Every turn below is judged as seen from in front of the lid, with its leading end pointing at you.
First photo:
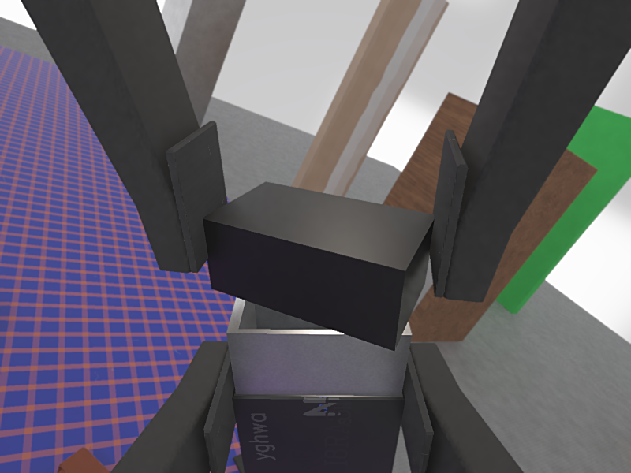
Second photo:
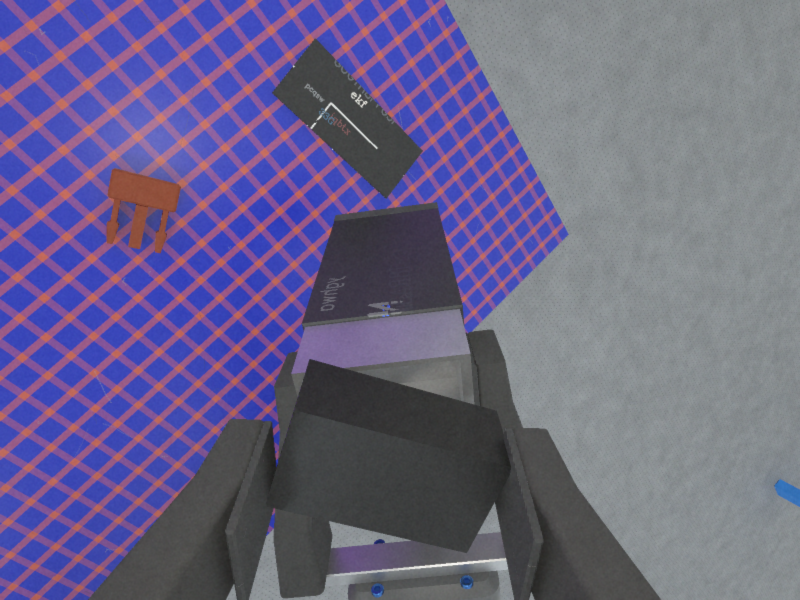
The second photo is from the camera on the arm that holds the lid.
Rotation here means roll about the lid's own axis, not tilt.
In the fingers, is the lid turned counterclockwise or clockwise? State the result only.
counterclockwise

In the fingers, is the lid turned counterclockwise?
yes
